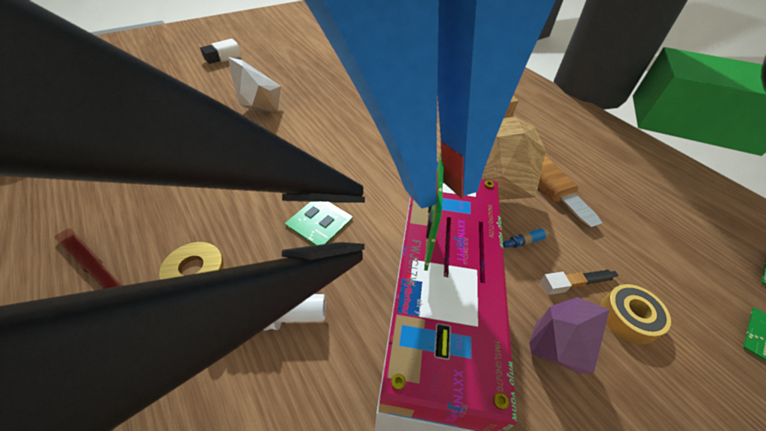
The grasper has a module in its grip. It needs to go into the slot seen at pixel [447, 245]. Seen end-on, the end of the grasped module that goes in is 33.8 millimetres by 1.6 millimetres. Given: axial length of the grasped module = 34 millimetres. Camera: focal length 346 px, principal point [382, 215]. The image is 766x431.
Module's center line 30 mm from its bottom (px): [439, 188]
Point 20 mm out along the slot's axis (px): [456, 216]
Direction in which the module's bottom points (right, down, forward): [-0.04, 0.67, 0.74]
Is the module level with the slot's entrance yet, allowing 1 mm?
No
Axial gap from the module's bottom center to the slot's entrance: 7.8 mm
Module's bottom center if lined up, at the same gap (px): [450, 234]
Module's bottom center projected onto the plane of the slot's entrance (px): [425, 248]
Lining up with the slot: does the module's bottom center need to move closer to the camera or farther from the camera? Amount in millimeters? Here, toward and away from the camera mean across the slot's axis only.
Farther, 5.4 mm
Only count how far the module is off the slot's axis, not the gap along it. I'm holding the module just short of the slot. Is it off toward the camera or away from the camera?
It's off toward the camera.
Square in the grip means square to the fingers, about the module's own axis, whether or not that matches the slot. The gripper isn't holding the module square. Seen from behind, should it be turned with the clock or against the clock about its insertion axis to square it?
It should be turned against the clock.
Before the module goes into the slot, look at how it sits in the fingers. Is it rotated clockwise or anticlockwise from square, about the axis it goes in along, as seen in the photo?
It's rotated clockwise from square.
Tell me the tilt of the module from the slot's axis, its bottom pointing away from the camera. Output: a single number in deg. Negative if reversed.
-1
